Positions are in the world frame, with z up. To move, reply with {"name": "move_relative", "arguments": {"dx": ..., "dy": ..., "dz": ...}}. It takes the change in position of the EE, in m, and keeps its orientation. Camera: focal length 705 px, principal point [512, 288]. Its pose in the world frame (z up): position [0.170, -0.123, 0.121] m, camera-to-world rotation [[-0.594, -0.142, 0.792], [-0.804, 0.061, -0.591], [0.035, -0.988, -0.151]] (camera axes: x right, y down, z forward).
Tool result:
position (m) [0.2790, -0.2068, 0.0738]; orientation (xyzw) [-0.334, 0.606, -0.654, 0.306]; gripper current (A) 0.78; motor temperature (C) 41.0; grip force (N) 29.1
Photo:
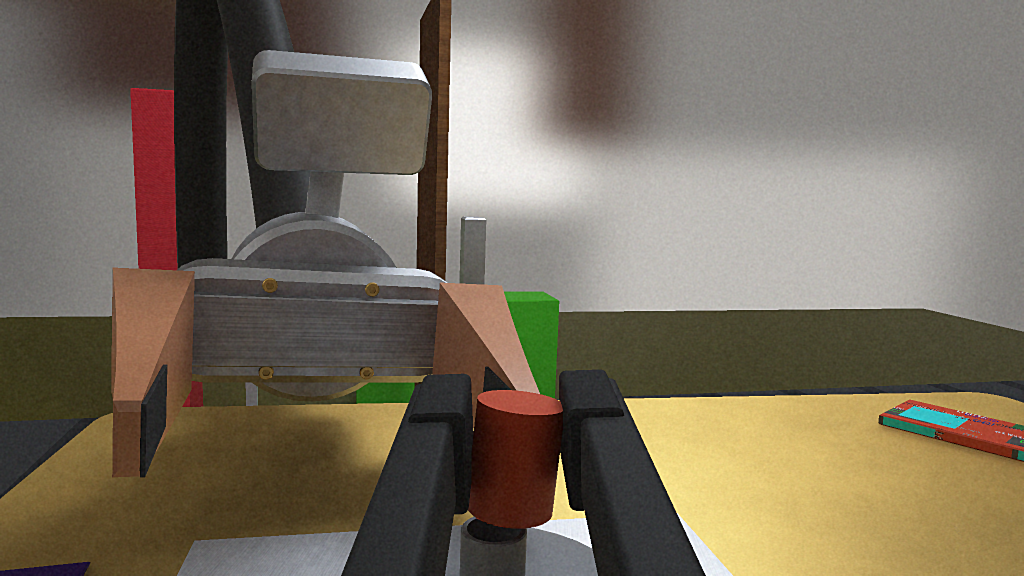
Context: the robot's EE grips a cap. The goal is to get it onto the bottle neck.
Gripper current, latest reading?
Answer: 0.78 A
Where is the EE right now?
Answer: [0.2790, -0.2068, 0.0738]
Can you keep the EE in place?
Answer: {"name": "move_relative", "arguments": {"dx": 0.0000, "dy": 0.0000, "dz": 0.0000}}
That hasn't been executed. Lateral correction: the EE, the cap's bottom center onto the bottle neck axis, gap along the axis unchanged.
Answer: {"name": "move_relative", "arguments": {"dx": 0.0007, "dy": 0.0029, "dz": 0.0000}}
